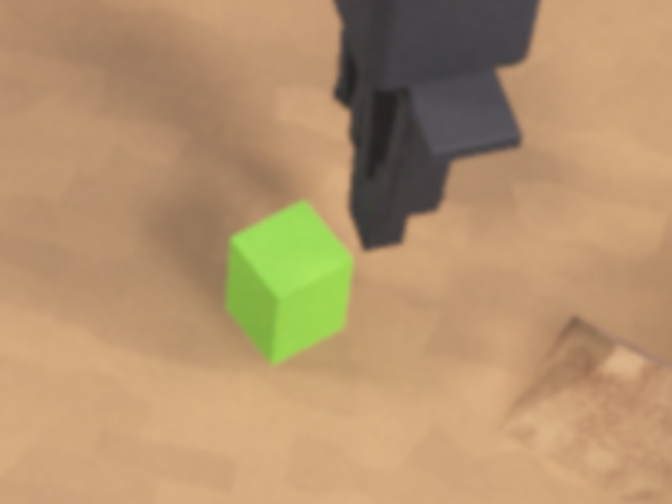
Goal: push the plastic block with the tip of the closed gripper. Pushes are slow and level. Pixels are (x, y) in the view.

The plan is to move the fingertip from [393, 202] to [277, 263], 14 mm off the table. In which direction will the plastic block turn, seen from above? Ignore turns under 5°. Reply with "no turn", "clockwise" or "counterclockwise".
counterclockwise
